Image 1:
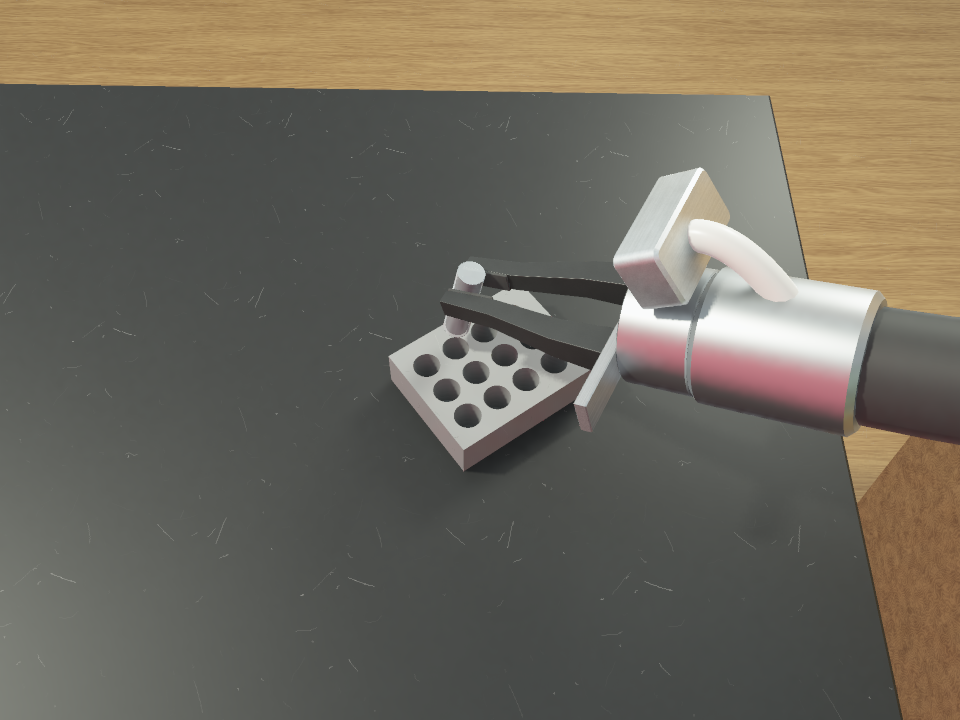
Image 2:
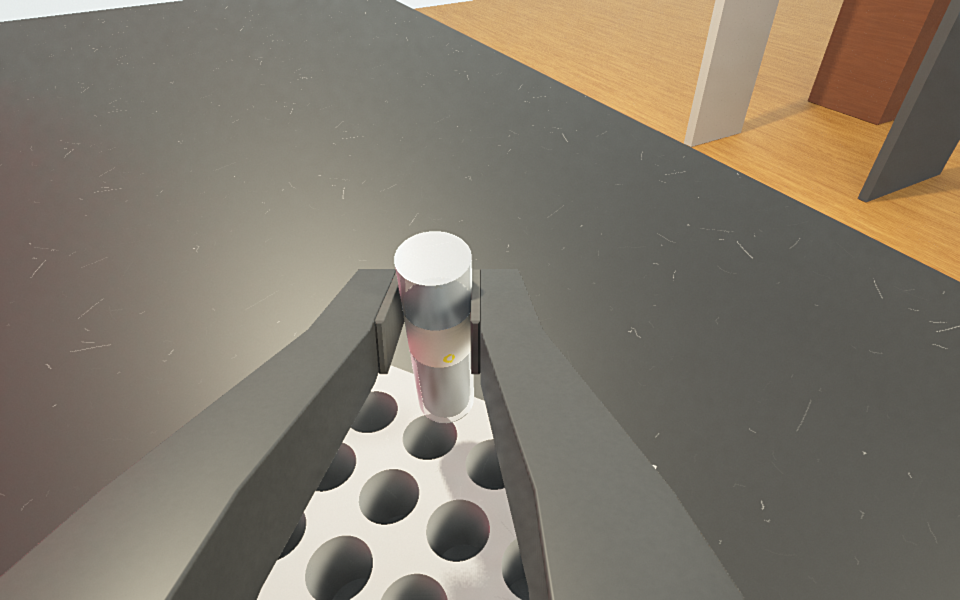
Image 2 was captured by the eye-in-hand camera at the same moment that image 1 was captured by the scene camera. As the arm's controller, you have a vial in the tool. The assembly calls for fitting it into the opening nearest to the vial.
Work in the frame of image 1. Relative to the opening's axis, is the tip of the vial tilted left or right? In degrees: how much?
left, 9°
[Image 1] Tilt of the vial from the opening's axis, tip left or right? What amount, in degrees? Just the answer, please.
left, 9°
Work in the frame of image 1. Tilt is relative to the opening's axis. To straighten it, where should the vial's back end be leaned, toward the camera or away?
It should be leaned away from the camera.
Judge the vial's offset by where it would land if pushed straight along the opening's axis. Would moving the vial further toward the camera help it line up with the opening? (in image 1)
Yes
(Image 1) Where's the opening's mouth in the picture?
(455, 348)
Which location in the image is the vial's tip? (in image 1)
(456, 327)
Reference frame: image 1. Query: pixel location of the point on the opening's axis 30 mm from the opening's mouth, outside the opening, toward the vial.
(455, 316)
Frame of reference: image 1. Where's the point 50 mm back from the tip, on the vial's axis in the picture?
(470, 275)
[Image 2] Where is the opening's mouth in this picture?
(430, 436)
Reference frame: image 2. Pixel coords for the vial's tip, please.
(446, 400)
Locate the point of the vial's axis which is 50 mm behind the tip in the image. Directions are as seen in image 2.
(433, 264)
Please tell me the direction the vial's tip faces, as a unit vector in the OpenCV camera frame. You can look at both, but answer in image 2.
[0.00, 0.66, 0.76]
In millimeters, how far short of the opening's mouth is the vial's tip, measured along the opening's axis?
12.1 mm
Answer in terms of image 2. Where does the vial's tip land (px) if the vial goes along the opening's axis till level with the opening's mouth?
(449, 428)
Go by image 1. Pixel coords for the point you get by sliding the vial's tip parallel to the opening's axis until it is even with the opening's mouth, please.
(456, 339)
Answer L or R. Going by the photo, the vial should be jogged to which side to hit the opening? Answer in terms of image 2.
L
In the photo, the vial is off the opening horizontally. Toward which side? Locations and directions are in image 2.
The right side
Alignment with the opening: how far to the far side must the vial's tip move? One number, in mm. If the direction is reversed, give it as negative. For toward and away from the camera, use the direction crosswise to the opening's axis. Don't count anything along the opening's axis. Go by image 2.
-1.4
